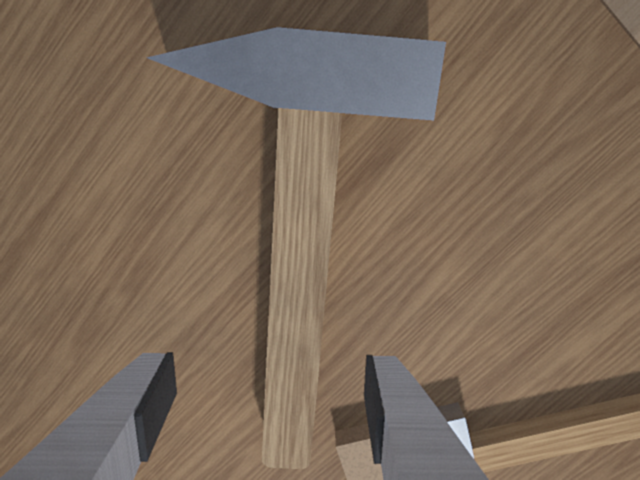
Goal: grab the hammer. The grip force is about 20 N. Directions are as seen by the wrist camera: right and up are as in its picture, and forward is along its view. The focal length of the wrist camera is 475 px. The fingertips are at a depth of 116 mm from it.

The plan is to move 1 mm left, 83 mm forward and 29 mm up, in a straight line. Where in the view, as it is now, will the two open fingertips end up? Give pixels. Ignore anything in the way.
(234, 247) and (344, 248)

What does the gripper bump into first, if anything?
Nothing

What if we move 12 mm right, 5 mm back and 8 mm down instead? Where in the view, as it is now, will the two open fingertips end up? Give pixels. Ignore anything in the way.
(219, 410) and (416, 413)

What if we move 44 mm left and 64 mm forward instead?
(109, 325) and (232, 327)

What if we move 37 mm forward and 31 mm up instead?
(210, 242) and (353, 244)
